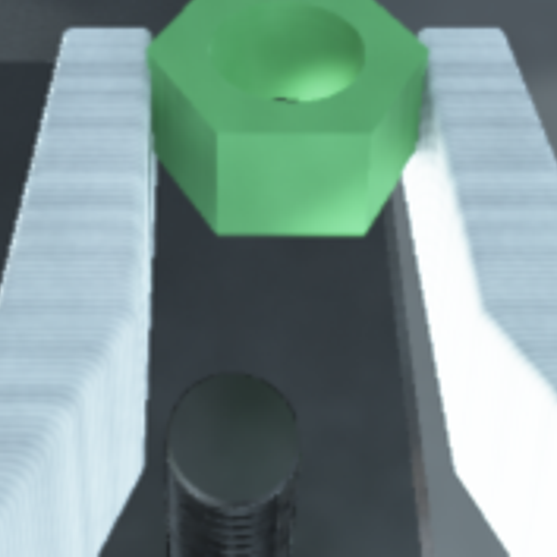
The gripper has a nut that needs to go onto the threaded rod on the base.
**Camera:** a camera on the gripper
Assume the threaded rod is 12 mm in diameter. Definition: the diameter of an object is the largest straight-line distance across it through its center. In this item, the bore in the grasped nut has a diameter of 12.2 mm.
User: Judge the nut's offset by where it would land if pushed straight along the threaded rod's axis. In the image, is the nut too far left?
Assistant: No
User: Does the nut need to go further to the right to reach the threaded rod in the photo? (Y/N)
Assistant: N
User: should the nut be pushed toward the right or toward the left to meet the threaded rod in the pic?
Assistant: toward the left
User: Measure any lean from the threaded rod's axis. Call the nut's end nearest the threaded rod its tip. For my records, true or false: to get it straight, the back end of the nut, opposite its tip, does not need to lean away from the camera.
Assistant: True
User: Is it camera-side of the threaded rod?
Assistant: No.
